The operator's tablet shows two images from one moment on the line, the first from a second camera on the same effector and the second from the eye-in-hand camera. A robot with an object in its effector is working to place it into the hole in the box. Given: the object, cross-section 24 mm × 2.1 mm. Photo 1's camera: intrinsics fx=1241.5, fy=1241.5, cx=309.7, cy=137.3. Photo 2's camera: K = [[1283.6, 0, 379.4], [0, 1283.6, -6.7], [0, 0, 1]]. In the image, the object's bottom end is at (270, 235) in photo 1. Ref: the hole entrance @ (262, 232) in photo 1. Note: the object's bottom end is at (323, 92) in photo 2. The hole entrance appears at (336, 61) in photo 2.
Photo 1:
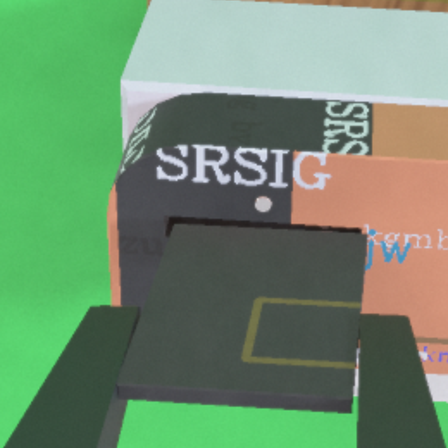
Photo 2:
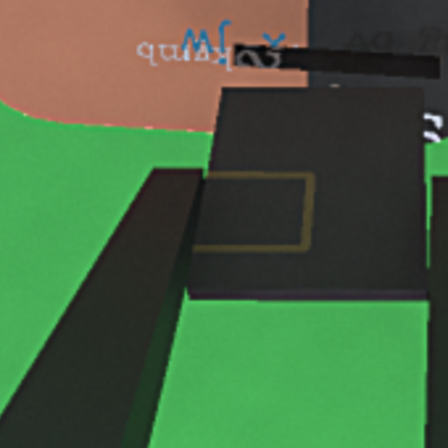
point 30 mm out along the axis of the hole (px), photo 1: (239, 394)
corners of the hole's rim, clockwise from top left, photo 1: (163, 215), (362, 228), (360, 249), (164, 237)
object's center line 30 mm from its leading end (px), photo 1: (236, 387)
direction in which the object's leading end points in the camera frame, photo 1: [0.09, -0.45, 0.89]
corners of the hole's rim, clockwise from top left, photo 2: (232, 43), (441, 56), (439, 79), (233, 66)
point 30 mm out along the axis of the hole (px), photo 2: (312, 225)
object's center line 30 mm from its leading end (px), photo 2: (309, 280)
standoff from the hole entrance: 4 mm
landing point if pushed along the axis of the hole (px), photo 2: (325, 75)
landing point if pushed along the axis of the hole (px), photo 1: (272, 218)

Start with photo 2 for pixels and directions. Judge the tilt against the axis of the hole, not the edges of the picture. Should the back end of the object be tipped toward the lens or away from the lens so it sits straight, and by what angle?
Toward the lens, 3.4°

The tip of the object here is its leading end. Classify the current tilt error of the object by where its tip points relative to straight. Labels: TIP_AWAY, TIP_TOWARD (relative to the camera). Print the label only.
TIP_TOWARD

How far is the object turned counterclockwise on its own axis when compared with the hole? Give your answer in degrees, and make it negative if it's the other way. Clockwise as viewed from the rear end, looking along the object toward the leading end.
2.4

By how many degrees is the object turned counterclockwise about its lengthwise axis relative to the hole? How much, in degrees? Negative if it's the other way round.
2.4

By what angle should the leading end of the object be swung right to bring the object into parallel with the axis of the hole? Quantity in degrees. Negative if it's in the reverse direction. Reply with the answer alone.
2.8

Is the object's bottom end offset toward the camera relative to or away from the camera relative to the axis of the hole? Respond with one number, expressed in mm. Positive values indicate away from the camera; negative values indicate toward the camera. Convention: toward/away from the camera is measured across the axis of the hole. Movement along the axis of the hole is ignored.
2

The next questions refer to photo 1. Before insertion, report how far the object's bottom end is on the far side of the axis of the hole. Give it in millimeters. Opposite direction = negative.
-2
